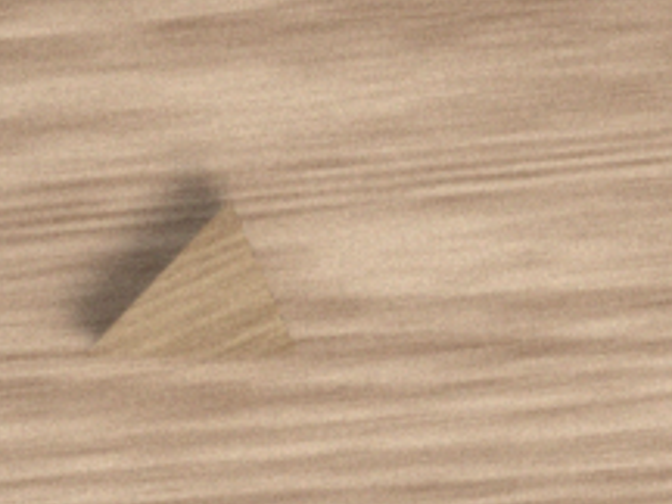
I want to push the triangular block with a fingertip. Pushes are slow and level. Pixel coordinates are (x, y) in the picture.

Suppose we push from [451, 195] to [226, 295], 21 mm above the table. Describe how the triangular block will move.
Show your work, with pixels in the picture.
In the picture, it goes mostly left.
The center of mass is at [206, 302].
The push's line passes through the center of mass.
Pushing left, through the center of mass, slides it with almost no turn.
Answer: It slides along with almost no turn.
